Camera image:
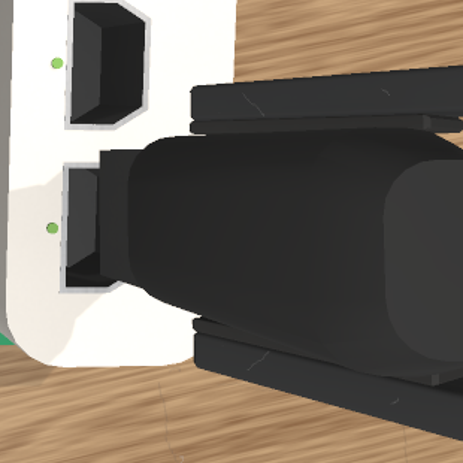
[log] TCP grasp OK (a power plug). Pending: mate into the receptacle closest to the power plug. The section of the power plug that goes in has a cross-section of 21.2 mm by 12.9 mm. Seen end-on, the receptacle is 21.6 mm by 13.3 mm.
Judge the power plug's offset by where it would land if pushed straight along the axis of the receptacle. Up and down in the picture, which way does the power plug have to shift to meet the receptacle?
Down

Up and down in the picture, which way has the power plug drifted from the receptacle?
Up

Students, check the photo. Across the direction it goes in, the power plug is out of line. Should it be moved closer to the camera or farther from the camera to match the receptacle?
Closer

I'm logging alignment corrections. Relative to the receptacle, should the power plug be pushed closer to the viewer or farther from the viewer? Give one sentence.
It should be pushed closer to the viewer.

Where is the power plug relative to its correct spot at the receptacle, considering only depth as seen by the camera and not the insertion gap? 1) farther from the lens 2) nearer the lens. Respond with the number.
1

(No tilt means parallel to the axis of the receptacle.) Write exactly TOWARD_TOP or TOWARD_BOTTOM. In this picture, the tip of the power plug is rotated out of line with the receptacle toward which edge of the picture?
TOWARD_BOTTOM

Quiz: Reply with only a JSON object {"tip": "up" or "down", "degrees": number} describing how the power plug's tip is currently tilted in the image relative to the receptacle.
{"tip": "down", "degrees": 4}

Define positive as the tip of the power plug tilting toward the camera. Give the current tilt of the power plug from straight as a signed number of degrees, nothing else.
-5
